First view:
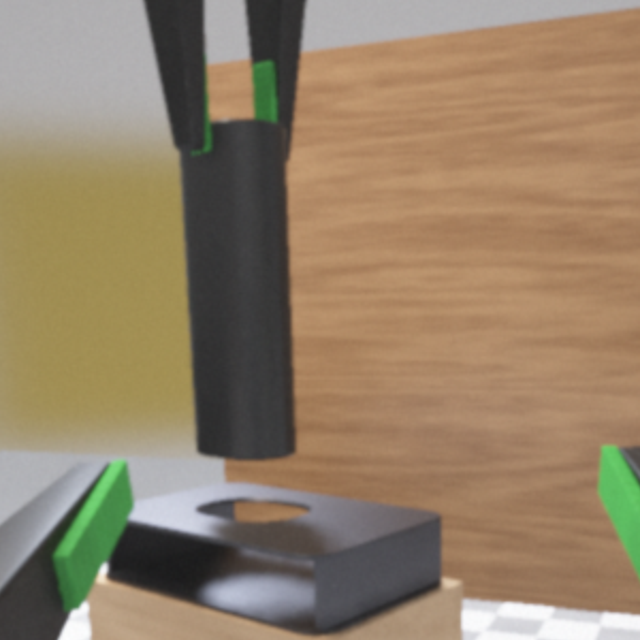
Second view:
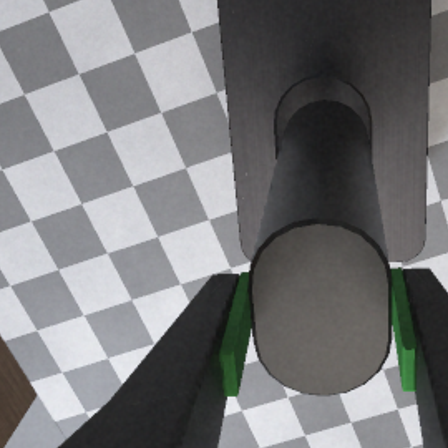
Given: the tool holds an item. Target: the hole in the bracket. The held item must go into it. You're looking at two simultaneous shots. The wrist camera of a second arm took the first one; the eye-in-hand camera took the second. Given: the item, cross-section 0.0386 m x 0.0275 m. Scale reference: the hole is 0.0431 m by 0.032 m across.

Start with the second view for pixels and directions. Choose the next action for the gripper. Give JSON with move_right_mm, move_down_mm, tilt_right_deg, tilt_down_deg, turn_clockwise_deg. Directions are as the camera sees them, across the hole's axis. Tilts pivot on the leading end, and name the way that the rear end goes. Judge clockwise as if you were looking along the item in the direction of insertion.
{"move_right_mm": -1.2, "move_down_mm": -0.8, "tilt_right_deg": 0, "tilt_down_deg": 0, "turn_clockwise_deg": 0}

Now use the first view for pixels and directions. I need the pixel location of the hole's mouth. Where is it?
[253, 508]

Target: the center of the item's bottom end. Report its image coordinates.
[246, 453]

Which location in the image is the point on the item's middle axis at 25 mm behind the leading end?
[243, 382]

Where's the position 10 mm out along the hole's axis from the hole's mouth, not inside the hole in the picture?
[251, 481]

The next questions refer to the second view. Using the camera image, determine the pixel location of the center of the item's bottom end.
[326, 159]

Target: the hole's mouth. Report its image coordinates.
[323, 141]

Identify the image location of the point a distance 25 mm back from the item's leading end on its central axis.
[325, 183]

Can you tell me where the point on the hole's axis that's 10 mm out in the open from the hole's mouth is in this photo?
[323, 149]

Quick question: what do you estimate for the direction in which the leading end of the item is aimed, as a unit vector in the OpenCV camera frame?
[0.00, -0.44, 0.90]

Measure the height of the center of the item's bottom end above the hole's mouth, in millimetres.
20.2

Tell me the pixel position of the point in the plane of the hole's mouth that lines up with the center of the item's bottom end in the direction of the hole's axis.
[327, 143]

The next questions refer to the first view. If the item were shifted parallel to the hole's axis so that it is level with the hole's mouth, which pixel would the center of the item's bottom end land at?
[249, 508]
